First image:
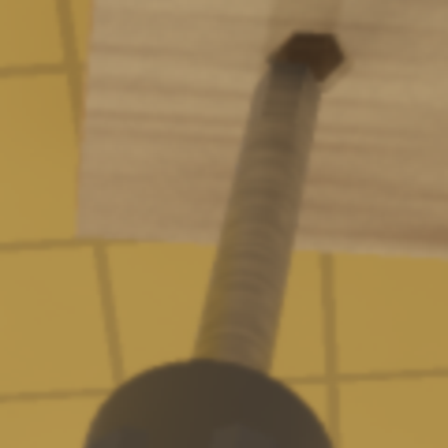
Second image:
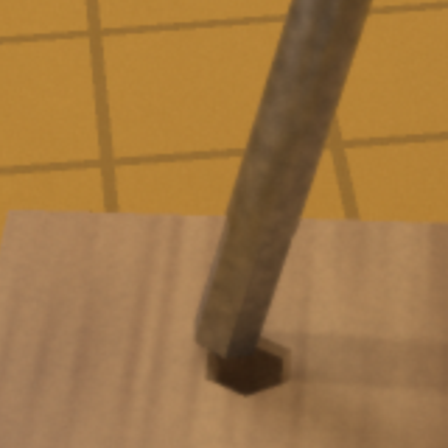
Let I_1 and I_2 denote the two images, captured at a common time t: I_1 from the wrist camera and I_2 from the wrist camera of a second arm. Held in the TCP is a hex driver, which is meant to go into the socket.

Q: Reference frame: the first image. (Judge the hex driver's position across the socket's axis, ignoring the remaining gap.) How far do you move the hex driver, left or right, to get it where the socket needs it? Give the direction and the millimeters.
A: 1.7 mm right
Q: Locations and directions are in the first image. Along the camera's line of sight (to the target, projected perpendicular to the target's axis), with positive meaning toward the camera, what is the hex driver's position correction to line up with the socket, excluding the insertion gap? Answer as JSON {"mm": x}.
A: {"mm": 1.6}
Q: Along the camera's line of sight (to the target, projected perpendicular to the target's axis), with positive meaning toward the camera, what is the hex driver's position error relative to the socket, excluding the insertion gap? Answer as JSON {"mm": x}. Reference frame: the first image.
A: {"mm": -1.6}
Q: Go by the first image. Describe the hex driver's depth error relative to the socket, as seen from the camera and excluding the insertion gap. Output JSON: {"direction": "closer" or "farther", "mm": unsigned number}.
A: {"direction": "farther", "mm": 1.6}
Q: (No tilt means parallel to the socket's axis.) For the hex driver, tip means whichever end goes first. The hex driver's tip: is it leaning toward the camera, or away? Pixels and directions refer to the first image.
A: away
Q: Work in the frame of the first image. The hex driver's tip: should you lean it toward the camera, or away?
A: toward
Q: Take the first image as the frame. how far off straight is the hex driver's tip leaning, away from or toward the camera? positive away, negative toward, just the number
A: +17°
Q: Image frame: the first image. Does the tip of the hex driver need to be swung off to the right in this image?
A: No.
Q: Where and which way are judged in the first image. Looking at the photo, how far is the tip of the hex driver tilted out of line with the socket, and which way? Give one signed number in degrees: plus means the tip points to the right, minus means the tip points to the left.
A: 6°
